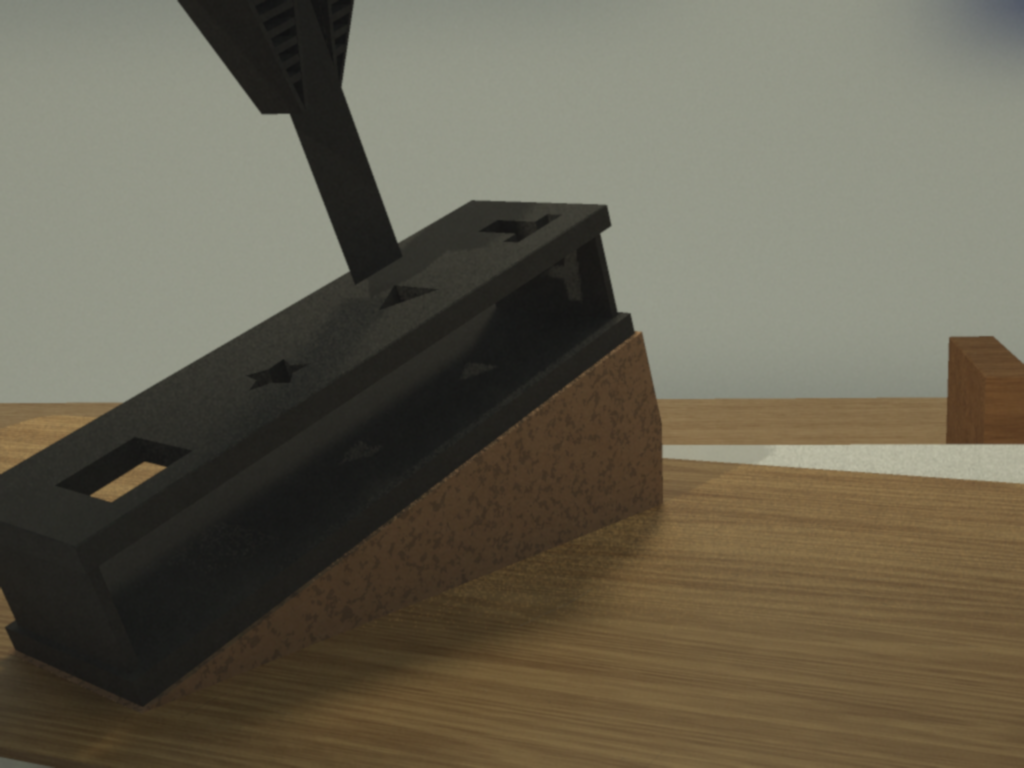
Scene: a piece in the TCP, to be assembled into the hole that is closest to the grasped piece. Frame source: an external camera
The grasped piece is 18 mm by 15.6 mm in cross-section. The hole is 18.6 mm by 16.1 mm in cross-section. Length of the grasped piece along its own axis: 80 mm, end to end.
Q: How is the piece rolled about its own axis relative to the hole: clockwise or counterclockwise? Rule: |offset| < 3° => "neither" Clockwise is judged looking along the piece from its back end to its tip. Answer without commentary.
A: counterclockwise

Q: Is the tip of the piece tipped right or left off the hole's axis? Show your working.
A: Tip at (369, 268)
30 mm back along its center line: (334, 175)
If it were straight, that would be at (340, 171)
The difference has a component of 6.9 px left
At about 3.54 px/mm, that's 6.9 / 3.54 = 1.9 mm
Its back end leans asin(1.9 / 30) = 4° that way, so its tip points right
So: right

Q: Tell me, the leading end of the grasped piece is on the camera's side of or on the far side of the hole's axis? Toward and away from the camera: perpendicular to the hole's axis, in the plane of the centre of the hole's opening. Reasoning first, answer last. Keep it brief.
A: Tip at (369, 268), hole at (404, 294)
Gap along the axis ≈ 7.3 mm
Pushed straight in, it lands at (376, 290)
Its miss has a component of 11.5 px away from the camera
Scale that way ≈ 1.13 px/mm
Offset = 11.5 / 1.13 = 10.2 mm
So: far side

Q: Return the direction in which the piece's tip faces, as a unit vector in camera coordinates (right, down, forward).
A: [0.28, 0.84, 0.47]

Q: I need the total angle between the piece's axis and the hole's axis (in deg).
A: 5°
